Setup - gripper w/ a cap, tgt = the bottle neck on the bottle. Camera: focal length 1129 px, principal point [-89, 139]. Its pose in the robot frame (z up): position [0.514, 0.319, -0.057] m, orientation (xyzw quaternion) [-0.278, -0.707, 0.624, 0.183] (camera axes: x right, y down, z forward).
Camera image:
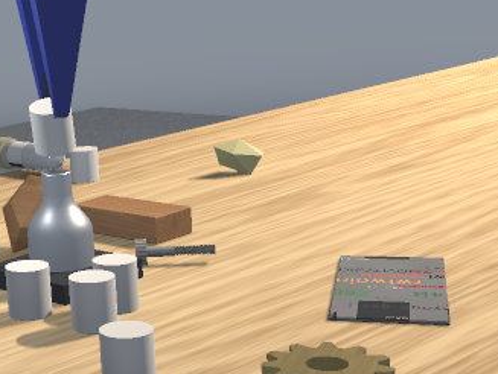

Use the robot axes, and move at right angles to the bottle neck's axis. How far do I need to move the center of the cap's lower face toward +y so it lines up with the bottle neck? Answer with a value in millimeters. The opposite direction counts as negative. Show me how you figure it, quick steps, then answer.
Move to the right ≈ -0.7 mm, along [-0.71, 0.71, 0.00]
Move away from the viewer ≈ 0.4 mm, along [-0.71, -0.71, 0.00]
y: -0.7 × 0.71 + 0.4 × -0.71 = -0.8 mm
=> -0.8
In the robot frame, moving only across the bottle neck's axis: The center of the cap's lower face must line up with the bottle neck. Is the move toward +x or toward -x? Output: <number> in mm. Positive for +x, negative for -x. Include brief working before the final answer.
Move to the right ≈ -0.7 mm, along [-0.71, 0.71, 0.00]
Move away from the viewer ≈ 0.4 mm, along [-0.71, -0.71, 0.00]
x: -0.7 × -0.71 + 0.4 × -0.71 = 0.2 mm
=> 0.2
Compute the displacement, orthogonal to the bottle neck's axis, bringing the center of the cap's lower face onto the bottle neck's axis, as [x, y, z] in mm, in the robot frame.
[0.2, -0.8, 0.0]
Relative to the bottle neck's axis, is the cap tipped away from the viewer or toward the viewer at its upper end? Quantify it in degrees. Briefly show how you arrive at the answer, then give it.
If it were straight, the cap would be seen about 80° from end-on
It's seen about 64° from end-on
Its upper end leans 80 - 64 = 16° toward the viewer, so its lower end points away from the viewer
=> toward, 16°
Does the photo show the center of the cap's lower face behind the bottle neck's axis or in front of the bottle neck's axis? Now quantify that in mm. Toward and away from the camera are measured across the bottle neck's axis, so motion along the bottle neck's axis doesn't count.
Can't tell exactly from this view: probably between 4.0 mm in front and 14.0 mm behind. I'd look again from closer, or from another side.
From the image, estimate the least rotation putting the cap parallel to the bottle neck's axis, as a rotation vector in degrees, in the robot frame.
[9, -14, 0]
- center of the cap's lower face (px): [55, 148]
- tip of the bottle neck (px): [55, 171]
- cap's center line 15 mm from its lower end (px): [51, 122]
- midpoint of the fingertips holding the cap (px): [55, 118]
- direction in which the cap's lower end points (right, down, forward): [0.18, 0.89, 0.41]
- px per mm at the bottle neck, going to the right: 1.9
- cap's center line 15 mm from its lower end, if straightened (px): [53, 120]
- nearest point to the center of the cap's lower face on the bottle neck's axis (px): [54, 148]
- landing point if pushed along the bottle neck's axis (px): [57, 171]
